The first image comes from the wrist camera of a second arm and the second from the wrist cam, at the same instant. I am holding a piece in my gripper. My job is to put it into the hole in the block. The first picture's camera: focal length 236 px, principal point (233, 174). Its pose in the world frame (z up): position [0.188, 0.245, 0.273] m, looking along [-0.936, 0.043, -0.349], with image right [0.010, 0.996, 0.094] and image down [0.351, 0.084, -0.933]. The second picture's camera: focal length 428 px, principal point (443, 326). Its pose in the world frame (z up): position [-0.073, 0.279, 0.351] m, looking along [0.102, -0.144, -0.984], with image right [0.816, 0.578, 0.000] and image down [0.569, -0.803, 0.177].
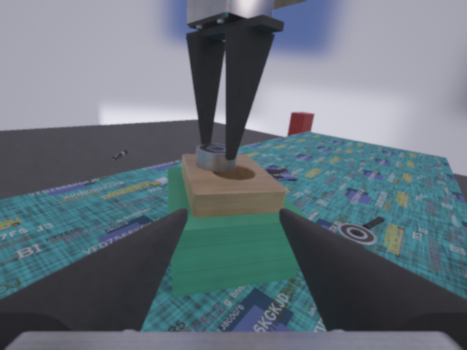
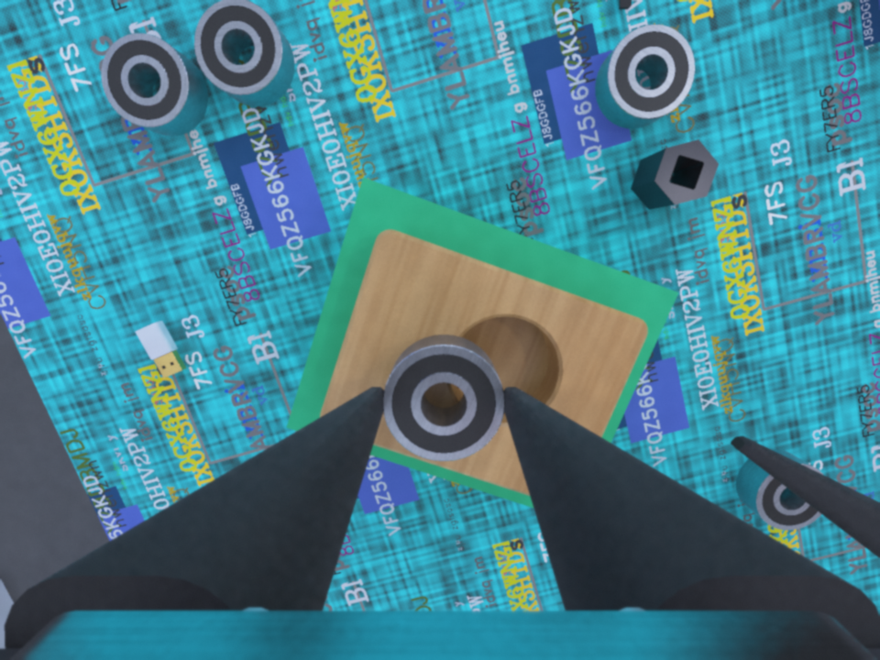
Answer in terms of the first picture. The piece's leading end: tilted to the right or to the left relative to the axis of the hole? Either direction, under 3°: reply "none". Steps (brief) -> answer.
Leading end at (216, 165)
10 mm back along its center line: (216, 155)
If it were straight, that would be at (216, 155)
The difference has a component of 0.0 px to the right
At about 0.99 px/mm, that's 0.0 / 0.99 = 0.0 mm
Its tail end leans asin(0.0 / 10) = 0° that way
So: none

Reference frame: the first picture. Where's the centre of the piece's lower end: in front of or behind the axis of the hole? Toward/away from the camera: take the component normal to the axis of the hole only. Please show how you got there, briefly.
The first picture: leading end at (216, 165), hole at (233, 171)
The second picture: leading end at (443, 388), hole at (504, 371)
Let g be the gap along the axis, d the offset away from the first picture's camera, and s the offset to the right in the first picture
s ≈ -18.3 mm
In the first picture it looks 4.8 mm out along the axis: 0.94 g + 0.33 d + 0.01 s = 4.8
In the second picture it looks -4.3 mm out along the axis: 0.31 g - 0.84 d - 0.44 s = -4.3
Solving: g = 0.1 mm, d = 14.8 mm
So: Behind

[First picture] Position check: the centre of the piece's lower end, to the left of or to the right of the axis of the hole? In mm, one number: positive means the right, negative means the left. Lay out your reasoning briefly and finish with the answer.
Leading end at (216, 165), hole at (233, 171)
Gap along the axis ≈ 0.1 mm
Pushed straight in, it lands at (216, 165)
Its miss has a component of 18.3 px to the left
Scale that way ≈ 1.0 px/mm
Offset = 18.3 / 1.0 = 18.3 mm
So: -18.3
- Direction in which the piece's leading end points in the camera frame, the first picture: [-0.09, 0.93, 0.35]
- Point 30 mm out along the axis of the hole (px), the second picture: (518, 399)
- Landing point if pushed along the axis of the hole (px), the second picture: (443, 387)
